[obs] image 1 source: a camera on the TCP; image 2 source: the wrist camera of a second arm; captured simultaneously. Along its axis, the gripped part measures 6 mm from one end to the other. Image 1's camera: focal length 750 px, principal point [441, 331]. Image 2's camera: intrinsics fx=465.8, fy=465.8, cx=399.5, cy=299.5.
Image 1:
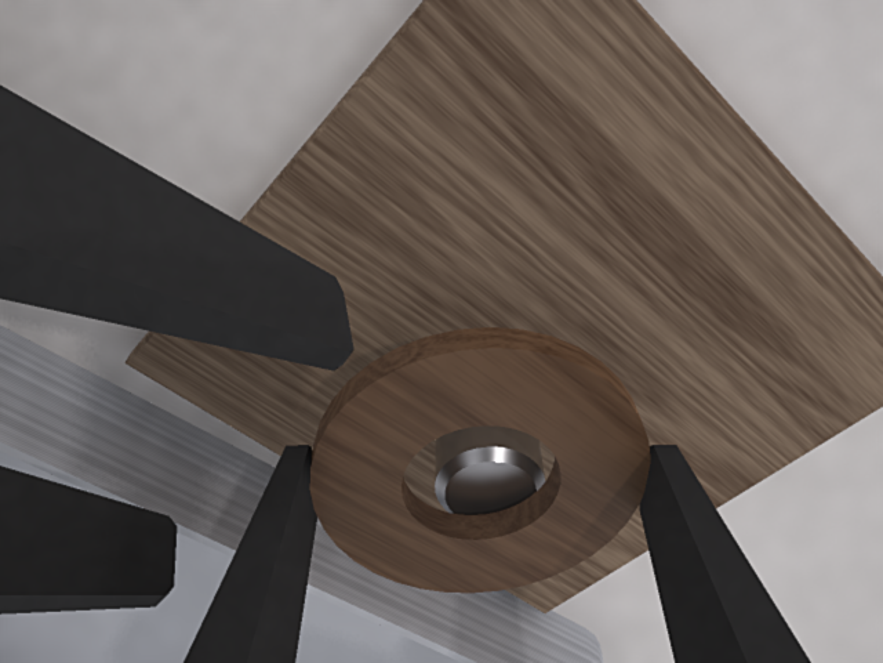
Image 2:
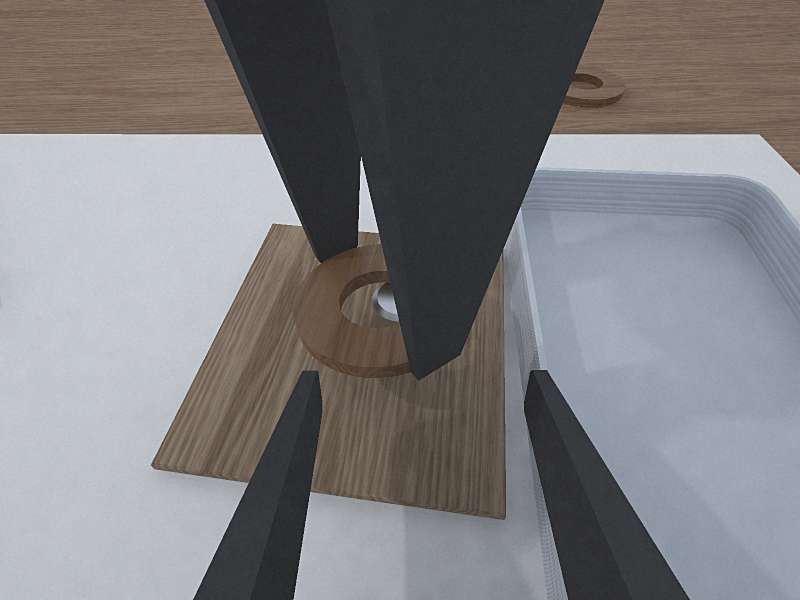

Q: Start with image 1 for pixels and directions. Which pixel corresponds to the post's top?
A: [490, 494]
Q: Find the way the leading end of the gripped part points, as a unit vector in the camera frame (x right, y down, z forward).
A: [-0.06, -0.56, 0.82]
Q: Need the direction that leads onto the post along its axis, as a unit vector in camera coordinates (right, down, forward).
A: [0.01, -0.57, 0.82]
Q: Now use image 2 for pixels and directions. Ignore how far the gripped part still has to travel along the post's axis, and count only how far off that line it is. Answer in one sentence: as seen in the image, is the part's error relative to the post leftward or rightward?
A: Its error is leftward.
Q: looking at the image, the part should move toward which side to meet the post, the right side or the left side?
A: the right side
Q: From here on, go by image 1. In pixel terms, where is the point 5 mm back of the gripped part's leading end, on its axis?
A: [480, 481]
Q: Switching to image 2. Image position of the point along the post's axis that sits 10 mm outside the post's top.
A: [400, 278]
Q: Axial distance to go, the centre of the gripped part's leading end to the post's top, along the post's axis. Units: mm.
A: 2 mm
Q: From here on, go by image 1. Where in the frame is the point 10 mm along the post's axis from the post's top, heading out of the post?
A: [493, 533]
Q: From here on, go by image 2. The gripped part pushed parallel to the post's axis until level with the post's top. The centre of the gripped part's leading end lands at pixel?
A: [380, 313]
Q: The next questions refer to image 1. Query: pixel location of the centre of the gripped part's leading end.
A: [478, 462]
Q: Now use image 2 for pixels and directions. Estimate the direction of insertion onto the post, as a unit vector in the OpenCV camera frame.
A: [0.00, 0.67, 0.75]
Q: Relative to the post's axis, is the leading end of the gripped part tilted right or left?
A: right
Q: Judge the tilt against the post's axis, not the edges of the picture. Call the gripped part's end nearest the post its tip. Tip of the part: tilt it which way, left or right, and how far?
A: 2° to the left
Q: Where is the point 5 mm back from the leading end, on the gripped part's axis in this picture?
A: [379, 300]
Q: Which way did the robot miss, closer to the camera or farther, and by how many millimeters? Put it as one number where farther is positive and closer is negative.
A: -9 mm
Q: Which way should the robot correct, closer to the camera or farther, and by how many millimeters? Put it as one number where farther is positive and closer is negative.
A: +9 mm
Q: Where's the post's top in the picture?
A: [400, 296]
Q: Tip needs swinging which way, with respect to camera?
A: Away from the camera.
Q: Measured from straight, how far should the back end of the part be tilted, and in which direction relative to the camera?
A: 3°, toward the camera
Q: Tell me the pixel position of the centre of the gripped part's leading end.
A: [380, 309]
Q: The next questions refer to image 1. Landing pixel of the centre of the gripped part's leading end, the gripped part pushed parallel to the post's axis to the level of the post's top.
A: [477, 454]
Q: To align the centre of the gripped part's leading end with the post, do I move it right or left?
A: right
